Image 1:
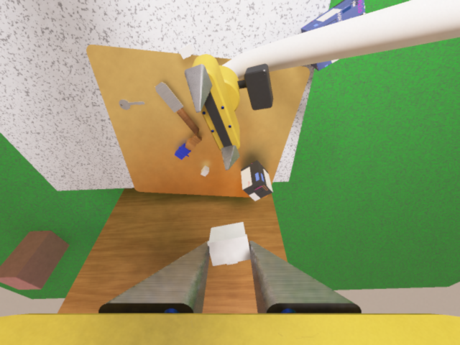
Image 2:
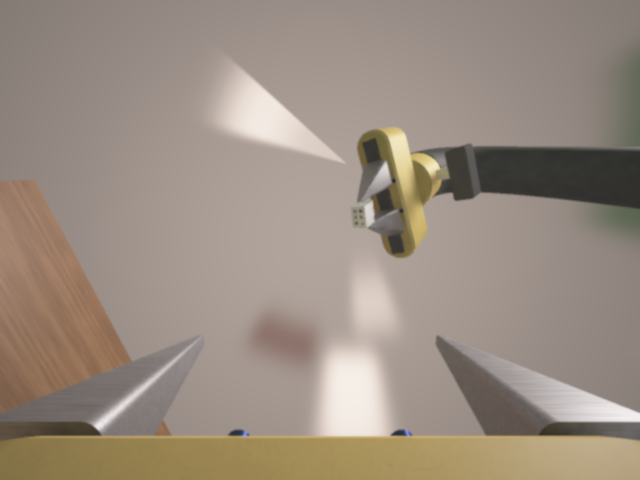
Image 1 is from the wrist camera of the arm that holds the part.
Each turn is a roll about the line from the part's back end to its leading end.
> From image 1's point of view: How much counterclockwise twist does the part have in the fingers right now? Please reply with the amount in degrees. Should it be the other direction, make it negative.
11

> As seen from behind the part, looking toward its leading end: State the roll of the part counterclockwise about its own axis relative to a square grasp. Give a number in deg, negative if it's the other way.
11

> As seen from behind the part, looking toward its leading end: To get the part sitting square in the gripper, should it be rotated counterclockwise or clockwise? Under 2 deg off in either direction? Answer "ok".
Clockwise

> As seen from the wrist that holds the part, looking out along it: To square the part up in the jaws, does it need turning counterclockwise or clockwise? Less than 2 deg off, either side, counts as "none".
Clockwise
